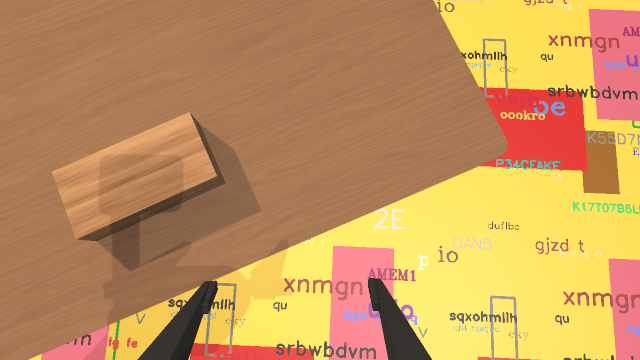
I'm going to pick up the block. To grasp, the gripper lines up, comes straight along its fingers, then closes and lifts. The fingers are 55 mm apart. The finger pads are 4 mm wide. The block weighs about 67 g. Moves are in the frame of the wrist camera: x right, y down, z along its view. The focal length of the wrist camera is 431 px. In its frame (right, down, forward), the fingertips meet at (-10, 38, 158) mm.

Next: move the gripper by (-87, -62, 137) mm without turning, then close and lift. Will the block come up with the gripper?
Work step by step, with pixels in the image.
Open fingertips: (137, 145) and (218, 144)
Their height above the table: 7 mm
Way in: a finger hits the block at (123, 156).
Answer: No.
